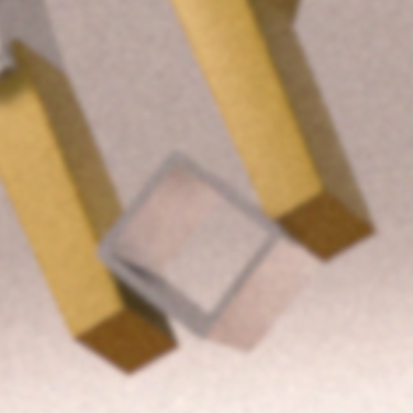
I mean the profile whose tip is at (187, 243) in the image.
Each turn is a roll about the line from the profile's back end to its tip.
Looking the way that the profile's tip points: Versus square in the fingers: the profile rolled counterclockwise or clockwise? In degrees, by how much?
23° clockwise
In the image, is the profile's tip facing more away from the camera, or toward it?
toward
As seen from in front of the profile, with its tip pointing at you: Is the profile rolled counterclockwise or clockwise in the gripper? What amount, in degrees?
23° counterclockwise
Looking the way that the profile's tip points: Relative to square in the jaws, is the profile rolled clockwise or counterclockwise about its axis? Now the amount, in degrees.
23° clockwise
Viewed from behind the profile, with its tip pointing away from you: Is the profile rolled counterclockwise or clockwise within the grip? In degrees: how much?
23° clockwise
